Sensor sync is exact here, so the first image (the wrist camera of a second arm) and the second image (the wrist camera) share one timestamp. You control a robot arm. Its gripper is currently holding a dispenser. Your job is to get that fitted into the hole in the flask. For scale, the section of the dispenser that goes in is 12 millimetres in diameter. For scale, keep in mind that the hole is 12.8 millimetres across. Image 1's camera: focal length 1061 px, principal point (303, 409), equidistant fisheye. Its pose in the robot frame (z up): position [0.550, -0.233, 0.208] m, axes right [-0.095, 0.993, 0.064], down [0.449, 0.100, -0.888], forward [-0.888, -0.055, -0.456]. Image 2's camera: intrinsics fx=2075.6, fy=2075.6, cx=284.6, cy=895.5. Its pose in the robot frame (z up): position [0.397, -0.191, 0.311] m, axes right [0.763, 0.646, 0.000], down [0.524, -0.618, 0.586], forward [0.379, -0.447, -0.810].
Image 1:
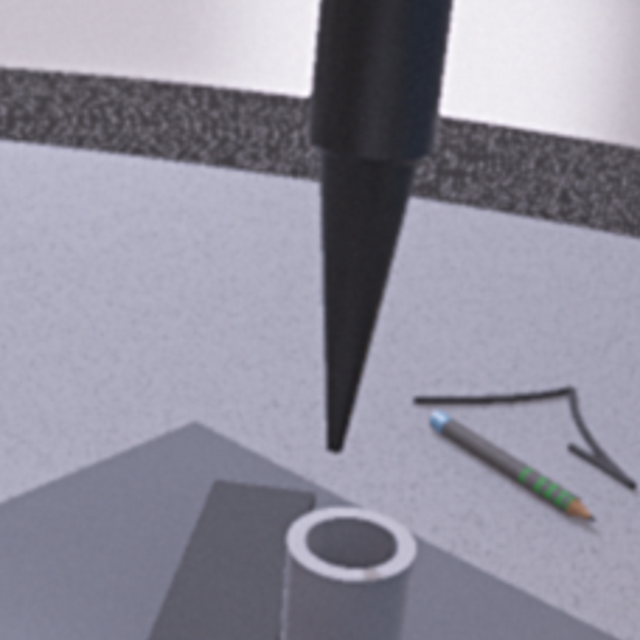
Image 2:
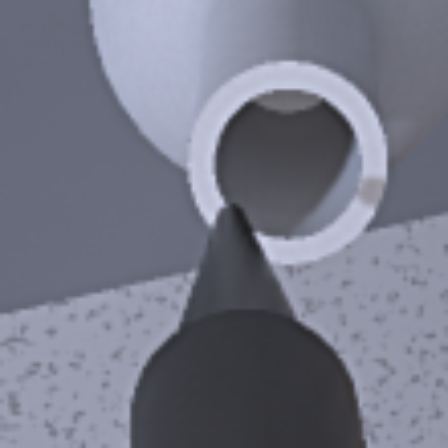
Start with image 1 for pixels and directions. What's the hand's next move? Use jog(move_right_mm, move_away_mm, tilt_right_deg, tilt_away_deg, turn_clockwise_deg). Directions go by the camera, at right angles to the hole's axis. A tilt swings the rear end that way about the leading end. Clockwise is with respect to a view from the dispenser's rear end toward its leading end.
jog(3.5, -3.2, -2, 2, 0)
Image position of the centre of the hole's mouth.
(351, 542)
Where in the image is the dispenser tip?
(334, 449)
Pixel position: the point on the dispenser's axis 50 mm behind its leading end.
(379, 67)
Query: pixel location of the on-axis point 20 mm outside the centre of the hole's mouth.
(365, 409)
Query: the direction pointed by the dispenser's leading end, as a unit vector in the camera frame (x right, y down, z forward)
[-0.09, 0.87, 0.49]
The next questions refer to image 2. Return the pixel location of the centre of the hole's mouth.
(288, 165)
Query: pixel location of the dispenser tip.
(231, 218)
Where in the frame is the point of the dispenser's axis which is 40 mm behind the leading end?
(244, 413)
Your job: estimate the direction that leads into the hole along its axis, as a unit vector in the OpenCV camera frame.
[0.00, -0.59, 0.81]
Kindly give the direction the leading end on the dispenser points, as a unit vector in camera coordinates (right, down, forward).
[-0.04, -0.59, 0.81]
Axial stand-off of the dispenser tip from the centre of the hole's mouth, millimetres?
12 mm
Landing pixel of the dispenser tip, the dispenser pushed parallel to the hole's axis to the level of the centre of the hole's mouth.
(234, 172)
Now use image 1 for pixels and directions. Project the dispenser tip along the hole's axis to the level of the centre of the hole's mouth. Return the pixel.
(327, 526)
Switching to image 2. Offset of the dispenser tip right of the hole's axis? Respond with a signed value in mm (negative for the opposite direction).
-5
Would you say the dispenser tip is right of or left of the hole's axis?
Left
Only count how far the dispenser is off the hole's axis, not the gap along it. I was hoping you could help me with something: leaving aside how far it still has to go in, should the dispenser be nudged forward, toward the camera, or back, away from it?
forward
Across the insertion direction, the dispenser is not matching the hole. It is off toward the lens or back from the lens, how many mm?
Back from the lens, 1 mm.
